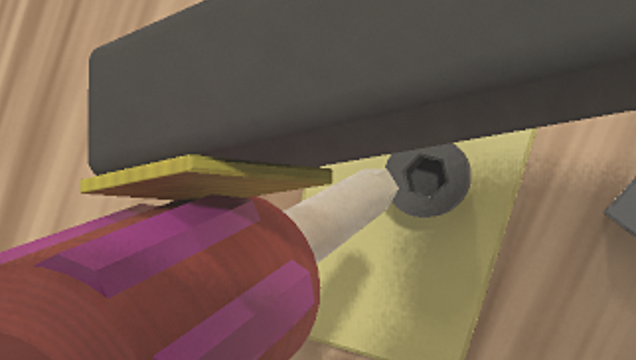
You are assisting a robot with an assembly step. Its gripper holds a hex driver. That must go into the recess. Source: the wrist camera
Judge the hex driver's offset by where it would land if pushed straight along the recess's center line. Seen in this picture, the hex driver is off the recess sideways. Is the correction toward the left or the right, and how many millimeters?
Toward the right, 2.8 mm
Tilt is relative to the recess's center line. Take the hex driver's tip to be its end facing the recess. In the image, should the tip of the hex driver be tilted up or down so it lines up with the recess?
down
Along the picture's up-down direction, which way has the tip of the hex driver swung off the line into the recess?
Upward
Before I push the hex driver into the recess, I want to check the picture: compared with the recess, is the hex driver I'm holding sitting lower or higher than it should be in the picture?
lower
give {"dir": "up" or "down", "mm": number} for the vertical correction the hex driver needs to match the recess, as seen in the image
{"dir": "up", "mm": 2.9}
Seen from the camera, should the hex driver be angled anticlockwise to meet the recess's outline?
No
